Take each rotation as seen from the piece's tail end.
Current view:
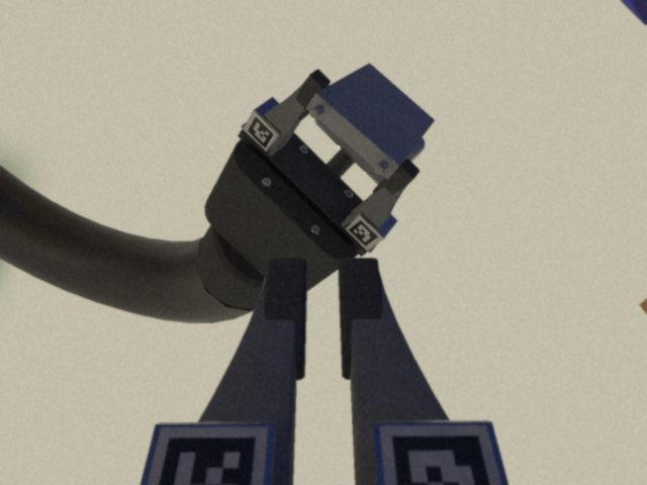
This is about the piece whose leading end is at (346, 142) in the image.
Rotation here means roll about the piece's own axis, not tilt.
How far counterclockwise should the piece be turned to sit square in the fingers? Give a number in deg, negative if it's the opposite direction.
4.2
